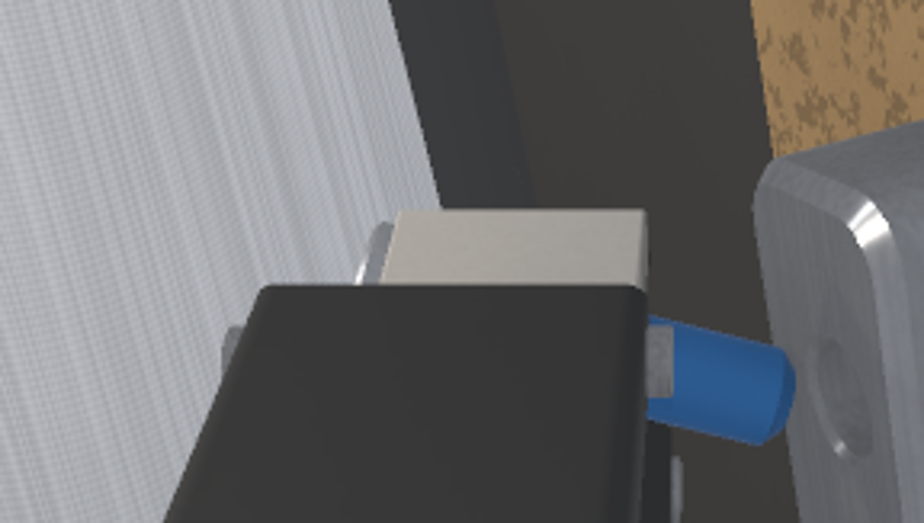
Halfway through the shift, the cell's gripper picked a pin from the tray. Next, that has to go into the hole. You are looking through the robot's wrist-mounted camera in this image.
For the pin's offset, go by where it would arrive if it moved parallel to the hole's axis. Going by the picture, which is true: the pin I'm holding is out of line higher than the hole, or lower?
higher
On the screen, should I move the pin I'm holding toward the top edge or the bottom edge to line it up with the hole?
bottom
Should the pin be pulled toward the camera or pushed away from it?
pulled
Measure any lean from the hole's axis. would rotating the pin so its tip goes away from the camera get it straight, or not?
yes
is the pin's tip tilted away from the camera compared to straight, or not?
no
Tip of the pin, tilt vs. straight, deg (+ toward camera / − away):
6°
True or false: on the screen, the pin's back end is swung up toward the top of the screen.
True
